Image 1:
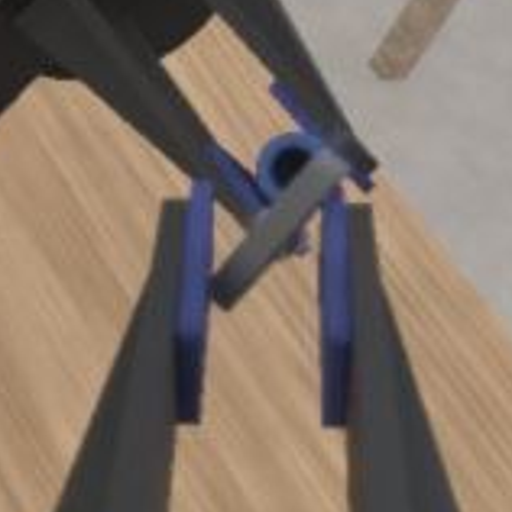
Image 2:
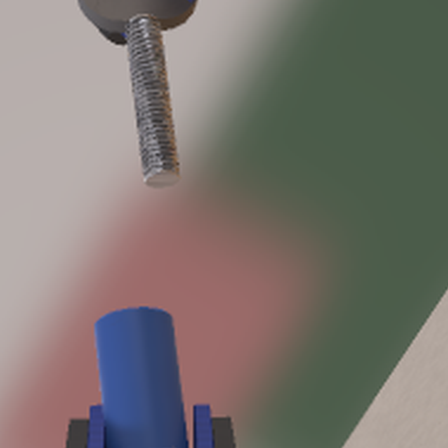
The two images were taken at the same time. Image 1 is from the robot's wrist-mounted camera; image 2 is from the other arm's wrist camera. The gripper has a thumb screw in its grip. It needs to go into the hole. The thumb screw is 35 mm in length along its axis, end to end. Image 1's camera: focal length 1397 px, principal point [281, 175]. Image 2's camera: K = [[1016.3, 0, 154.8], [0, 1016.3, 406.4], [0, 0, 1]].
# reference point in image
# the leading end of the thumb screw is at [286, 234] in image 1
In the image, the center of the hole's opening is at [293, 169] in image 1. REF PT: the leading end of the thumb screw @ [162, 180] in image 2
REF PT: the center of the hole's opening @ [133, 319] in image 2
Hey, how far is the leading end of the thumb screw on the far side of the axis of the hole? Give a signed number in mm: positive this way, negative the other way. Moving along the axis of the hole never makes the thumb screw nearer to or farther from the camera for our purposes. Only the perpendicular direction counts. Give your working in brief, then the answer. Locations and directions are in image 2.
Tip at [162, 180], hole at [133, 319]
Gap along the axis ≈ 20.6 mm
Pushed straight in, it lands at [181, 329]
Its miss has a component of 15.2 px farther from the camera
Scale that way ≈ 2.52 px/mm
Offset = 15.2 / 2.52 = 6.0 mm
=> 6.0

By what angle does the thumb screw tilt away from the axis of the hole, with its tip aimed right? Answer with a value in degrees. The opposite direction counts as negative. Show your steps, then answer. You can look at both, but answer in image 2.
Tip at [162, 180]
20 mm back along its center line: [145, 46]
If it were straight, that would be at [145, 46]
The difference has a component of 0.0 px right
At about 7.35 px/mm, that's 0.0 / 7.35 = 0.0 mm
Its tail end leans asin(0.0 / 20) = 0° that way
=> 0
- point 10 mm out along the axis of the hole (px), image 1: [291, 164]
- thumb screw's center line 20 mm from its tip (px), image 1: [280, 232]
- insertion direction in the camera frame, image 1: [0.03, 0.05, 1.00]
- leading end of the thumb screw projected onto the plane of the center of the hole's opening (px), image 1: [291, 236]

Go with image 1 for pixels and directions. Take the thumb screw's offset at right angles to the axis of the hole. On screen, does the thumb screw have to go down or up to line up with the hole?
Up

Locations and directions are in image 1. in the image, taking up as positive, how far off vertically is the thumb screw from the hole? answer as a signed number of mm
-8.4 mm
